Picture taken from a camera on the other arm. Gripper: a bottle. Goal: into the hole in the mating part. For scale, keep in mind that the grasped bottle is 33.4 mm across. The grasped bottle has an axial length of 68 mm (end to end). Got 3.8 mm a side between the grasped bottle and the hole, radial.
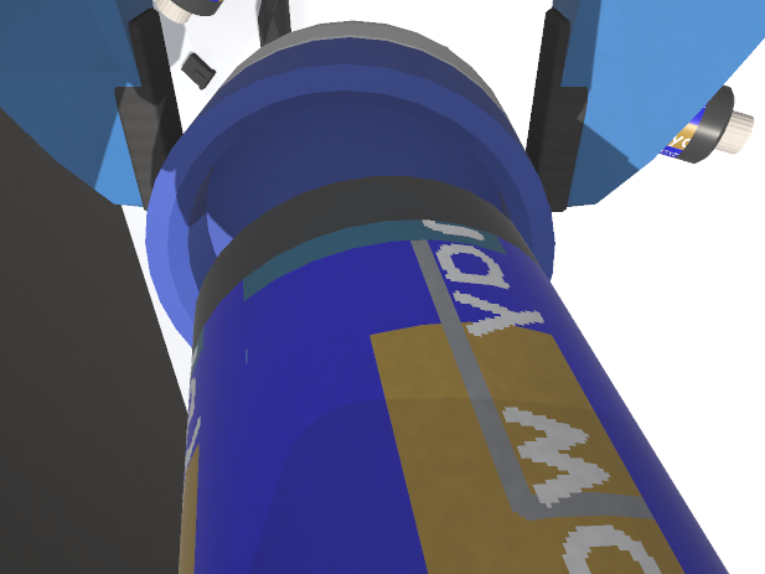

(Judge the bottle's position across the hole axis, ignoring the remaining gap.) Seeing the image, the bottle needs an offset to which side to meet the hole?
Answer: The left
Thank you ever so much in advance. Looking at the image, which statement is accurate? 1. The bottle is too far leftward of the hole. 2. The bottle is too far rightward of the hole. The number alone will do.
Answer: 2
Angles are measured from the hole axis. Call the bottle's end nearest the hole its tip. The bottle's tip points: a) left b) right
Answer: a
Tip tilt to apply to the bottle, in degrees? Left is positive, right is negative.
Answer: -11°
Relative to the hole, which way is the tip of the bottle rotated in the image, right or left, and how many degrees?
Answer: Left, 11 degrees
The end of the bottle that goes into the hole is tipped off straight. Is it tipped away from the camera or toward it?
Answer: toward
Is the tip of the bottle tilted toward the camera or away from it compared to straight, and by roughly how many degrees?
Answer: Toward the camera, 6°
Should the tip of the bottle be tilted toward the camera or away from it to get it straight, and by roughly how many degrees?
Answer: Away from the camera, 6°
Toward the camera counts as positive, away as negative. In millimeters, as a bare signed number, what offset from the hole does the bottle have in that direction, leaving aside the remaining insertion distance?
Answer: 4.8
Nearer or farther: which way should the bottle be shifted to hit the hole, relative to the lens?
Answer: Farther
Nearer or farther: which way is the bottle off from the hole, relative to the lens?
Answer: Nearer
